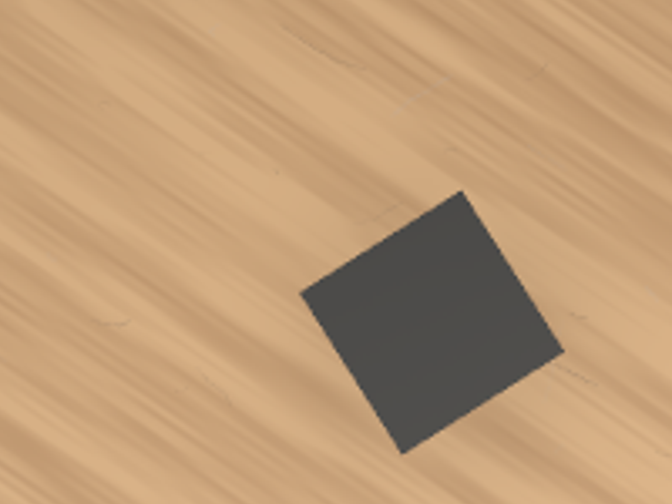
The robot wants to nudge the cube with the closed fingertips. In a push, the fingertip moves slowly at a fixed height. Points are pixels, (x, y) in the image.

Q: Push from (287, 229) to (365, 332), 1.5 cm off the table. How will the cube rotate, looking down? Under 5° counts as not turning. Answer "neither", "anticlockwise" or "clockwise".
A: anticlockwise
